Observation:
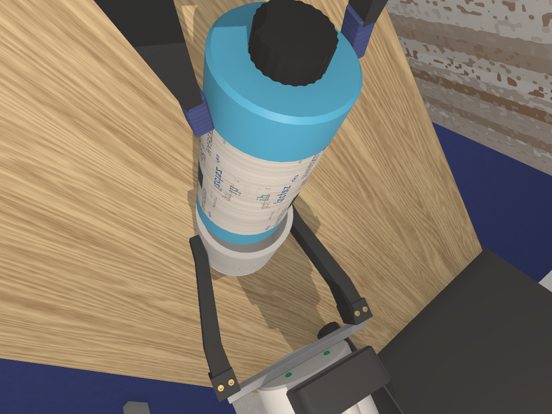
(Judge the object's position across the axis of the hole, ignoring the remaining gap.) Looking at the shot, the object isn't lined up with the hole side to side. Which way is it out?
Left

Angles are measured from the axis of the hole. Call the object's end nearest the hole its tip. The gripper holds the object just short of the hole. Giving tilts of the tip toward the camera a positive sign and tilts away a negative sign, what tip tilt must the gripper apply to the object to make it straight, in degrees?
-4°

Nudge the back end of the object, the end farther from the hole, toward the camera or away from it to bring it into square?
Toward the camera
